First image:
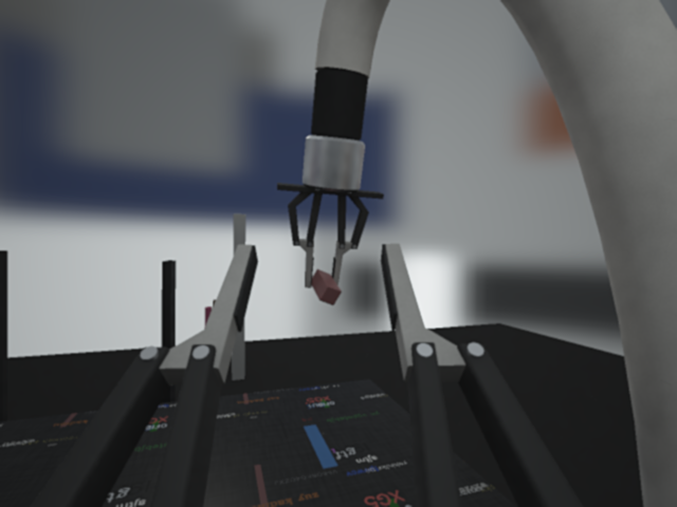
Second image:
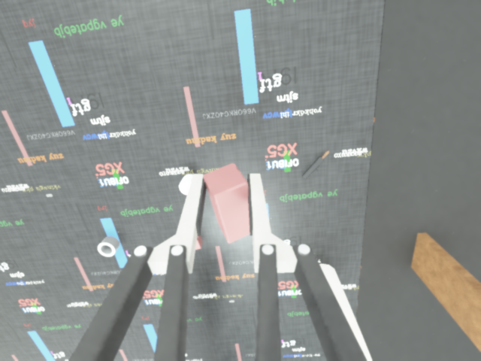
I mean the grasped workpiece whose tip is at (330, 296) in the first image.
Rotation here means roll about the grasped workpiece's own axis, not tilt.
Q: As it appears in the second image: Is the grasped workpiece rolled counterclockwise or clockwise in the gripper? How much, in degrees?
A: Counterclockwise, 24°
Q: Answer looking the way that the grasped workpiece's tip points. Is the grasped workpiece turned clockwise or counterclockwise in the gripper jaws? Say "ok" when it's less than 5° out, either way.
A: Counterclockwise
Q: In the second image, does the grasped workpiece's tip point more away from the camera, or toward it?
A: Away
